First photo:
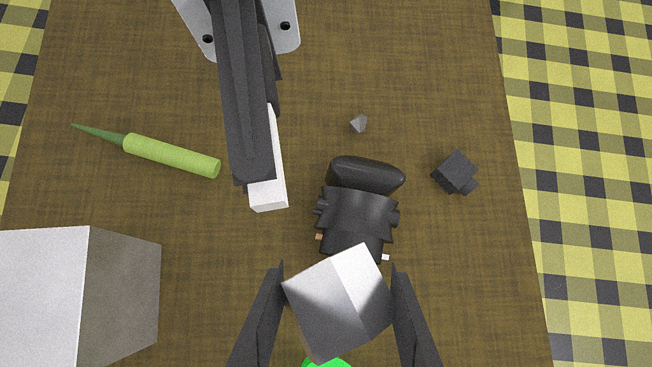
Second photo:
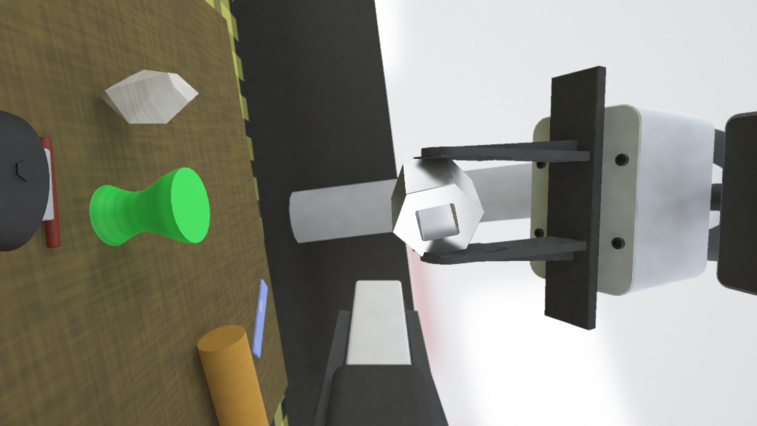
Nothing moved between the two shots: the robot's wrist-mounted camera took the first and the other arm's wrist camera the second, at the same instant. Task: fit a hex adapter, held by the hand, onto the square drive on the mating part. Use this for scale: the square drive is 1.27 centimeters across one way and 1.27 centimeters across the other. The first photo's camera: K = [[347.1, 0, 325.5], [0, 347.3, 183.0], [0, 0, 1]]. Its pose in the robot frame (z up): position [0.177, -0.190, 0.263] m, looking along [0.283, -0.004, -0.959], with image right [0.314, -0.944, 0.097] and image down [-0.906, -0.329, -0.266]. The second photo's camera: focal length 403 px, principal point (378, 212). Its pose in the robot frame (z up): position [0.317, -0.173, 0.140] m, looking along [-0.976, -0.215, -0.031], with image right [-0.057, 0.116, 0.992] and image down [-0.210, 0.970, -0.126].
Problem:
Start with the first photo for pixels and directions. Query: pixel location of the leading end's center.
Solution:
(319, 265)
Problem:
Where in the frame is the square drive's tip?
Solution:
(270, 207)
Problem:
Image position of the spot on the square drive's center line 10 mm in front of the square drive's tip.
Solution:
(273, 233)
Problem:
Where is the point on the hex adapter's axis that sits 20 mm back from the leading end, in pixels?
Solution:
(350, 328)
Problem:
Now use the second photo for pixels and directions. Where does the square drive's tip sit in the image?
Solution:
(378, 301)
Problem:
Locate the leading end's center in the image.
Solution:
(437, 222)
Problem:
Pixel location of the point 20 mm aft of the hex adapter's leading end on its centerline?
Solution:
(431, 192)
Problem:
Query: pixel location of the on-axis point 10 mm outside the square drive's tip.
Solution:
(378, 285)
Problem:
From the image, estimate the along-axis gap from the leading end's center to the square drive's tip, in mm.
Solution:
25 mm
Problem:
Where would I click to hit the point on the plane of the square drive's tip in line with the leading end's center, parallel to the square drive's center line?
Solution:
(450, 249)
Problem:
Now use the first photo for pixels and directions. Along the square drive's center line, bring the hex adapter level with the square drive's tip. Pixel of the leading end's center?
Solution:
(306, 187)
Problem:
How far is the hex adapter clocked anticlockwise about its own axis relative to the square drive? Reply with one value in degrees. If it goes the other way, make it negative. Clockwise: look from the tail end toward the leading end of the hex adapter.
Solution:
-15
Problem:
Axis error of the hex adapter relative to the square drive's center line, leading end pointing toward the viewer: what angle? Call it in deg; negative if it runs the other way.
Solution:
-2
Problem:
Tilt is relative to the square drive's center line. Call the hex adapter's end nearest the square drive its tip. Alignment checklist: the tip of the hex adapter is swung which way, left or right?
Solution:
left
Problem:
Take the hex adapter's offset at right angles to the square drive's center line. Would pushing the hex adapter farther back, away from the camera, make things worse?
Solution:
No
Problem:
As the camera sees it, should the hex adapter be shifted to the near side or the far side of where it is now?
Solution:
the far side
